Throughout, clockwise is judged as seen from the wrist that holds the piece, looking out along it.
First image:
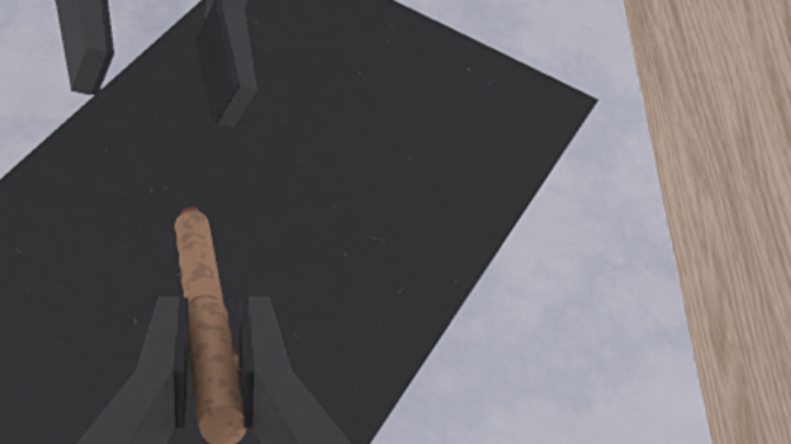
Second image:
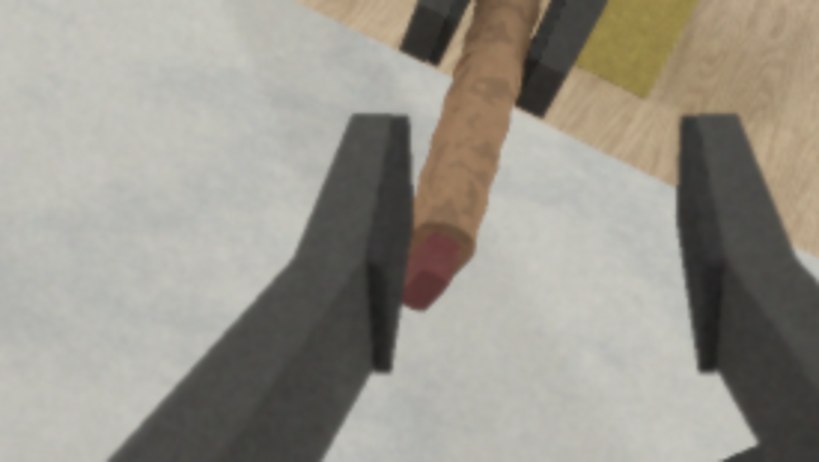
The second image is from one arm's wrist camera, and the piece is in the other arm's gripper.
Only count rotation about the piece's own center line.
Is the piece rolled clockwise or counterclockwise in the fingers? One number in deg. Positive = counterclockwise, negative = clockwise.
+10
